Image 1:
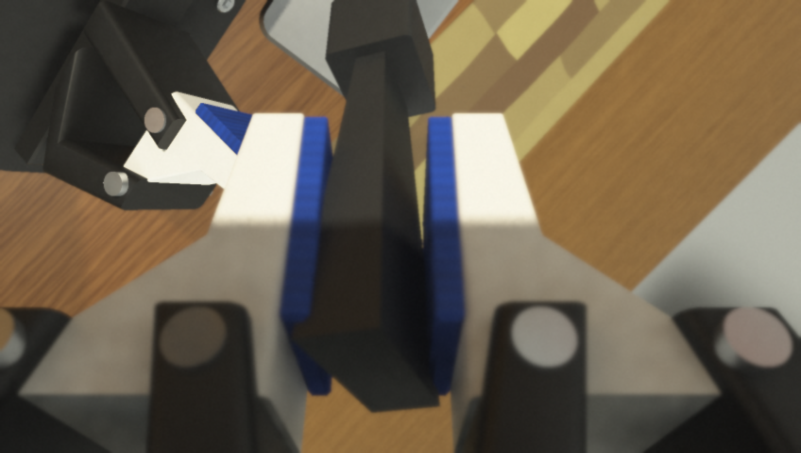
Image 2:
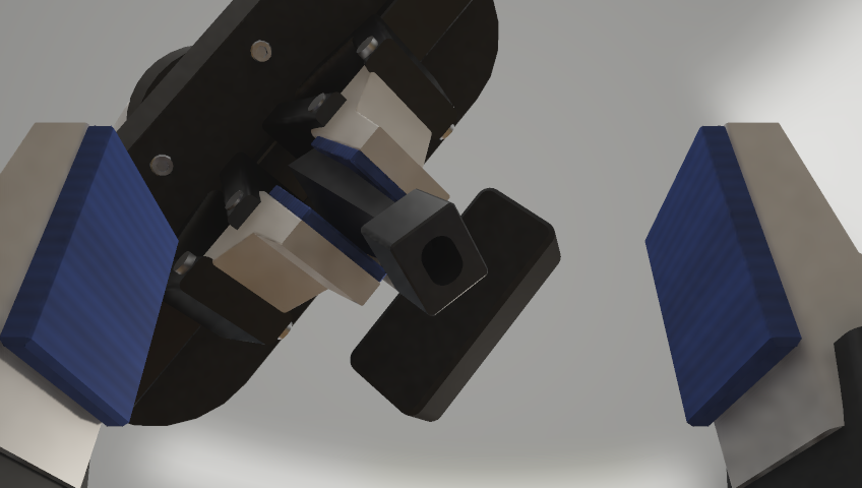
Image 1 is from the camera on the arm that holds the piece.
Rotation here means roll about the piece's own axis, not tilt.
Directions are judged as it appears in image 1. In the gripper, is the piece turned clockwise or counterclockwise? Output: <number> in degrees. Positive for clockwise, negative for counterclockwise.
-17
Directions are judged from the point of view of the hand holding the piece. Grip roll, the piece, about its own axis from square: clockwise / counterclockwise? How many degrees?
17° counterclockwise
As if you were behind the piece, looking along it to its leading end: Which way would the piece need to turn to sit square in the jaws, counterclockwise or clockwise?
Clockwise
